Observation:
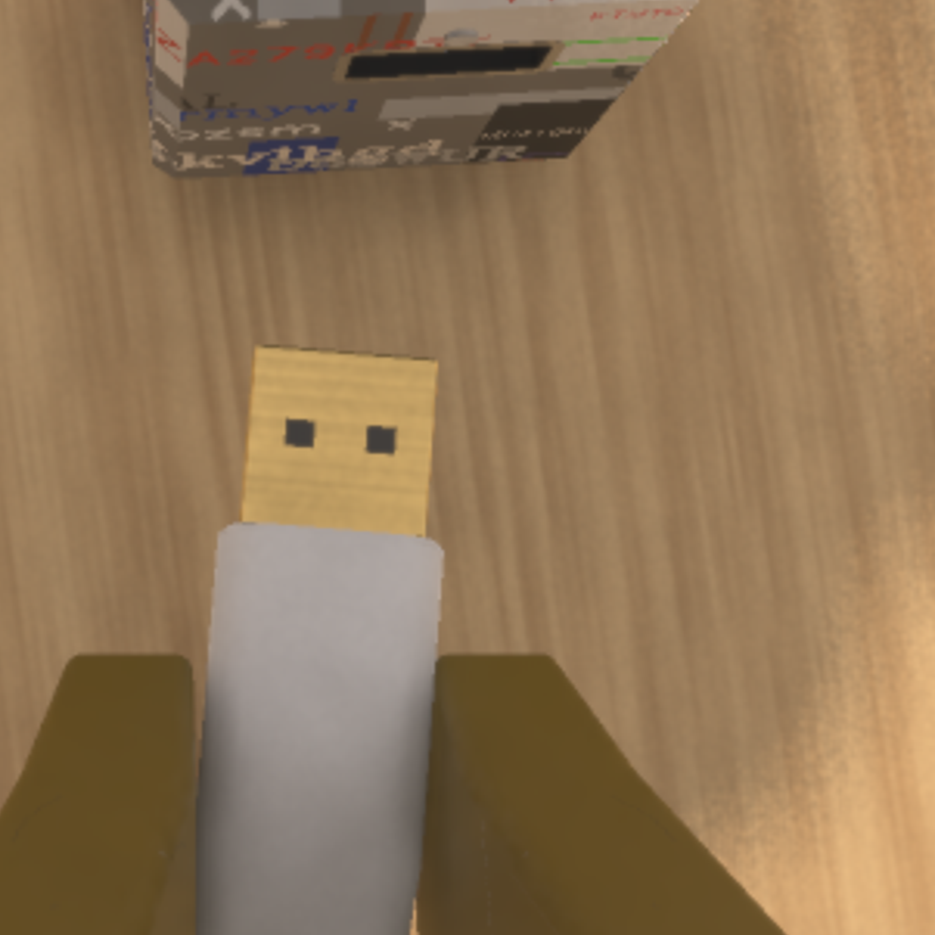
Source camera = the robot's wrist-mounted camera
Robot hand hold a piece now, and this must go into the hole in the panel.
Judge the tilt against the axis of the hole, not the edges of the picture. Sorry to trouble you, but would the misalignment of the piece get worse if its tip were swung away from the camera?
Yes

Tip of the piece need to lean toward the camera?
Yes

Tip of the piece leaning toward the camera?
No

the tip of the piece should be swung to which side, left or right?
left

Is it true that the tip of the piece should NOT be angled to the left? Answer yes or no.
no

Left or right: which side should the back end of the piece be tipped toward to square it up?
Right

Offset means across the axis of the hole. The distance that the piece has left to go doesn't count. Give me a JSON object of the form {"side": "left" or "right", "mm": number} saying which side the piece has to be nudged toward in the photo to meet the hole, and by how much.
{"side": "right", "mm": 8}

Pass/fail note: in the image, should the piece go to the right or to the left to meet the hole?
To the right

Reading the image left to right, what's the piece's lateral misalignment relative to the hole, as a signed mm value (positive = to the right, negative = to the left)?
-8 mm

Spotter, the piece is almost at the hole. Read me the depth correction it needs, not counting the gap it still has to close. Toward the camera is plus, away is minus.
+7 mm
